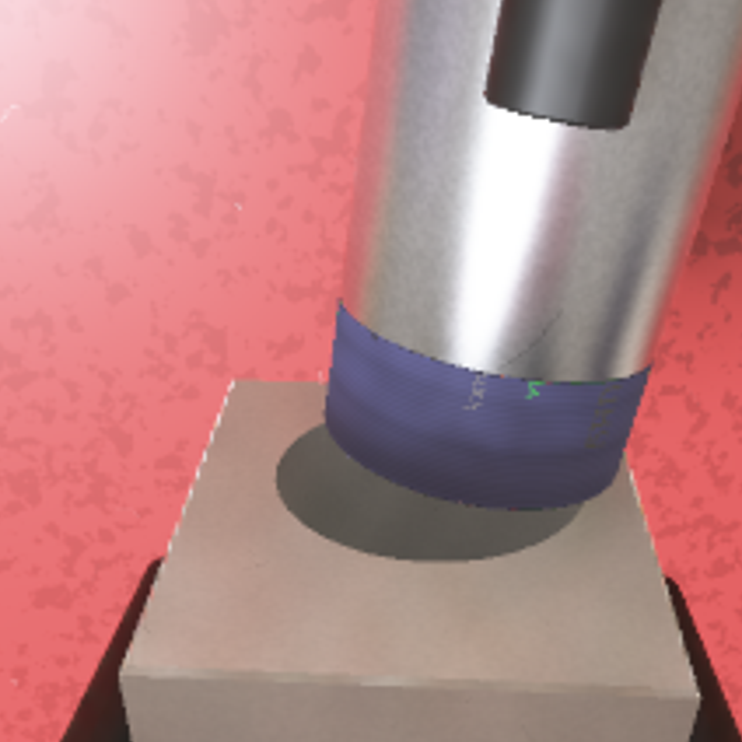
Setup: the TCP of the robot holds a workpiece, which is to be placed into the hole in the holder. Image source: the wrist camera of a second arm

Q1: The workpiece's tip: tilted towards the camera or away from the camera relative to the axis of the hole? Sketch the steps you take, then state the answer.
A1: If it were straight, the workpiece would be seen about 62° from end-on
It's seen about 66° from end-on
Its rear end leans 66 - 62 = 4° away from the camera, so its tip points towards the camera
=> Towards
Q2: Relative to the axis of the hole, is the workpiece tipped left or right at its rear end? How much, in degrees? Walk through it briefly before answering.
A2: Tip at [470, 436]
30 mm back along its center line: [535, 145]
If it were straight, that would be at [493, 144]
The difference has a component of 43.1 px right
At about 10.81 px/mm, that's 43.1 / 10.81 = 4.0 mm
Its rear end leans asin(4.0 / 30) = 8° that way, so its tip points left
=> Right, 8 degrees
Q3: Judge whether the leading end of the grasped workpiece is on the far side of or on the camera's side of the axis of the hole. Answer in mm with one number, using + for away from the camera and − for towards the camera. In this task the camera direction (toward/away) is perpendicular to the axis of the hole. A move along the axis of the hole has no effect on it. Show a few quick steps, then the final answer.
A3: Tip at [470, 436], hole at [430, 473]
Gap along the axis ≈ 2.3 mm
Pushed straight in, it lands at [469, 455]
Its miss has a component of 20.5 px away from the camera
Scale that way ≈ 4.47 px/mm
Offset = 20.5 / 4.47 = 4.6 mm
=> 4.6
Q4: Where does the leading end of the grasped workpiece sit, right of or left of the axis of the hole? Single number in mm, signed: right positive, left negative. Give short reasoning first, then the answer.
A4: Tip at [470, 436], hole at [430, 473]
Gap along the axis ≈ 2.3 mm
Pushed straight in, it lands at [469, 455]
Its miss has a component of 38.0 px right
Scale that way ≈ 9.02 px/mm
Offset = 38.0 / 9.02 = 4.2 mm
=> 4.2
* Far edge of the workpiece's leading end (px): [471, 380]
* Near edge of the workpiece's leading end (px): [470, 508]
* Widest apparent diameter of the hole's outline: 311 px
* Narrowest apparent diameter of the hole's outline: 157 px
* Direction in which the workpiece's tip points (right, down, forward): [-0.15, 0.80, 0.58]
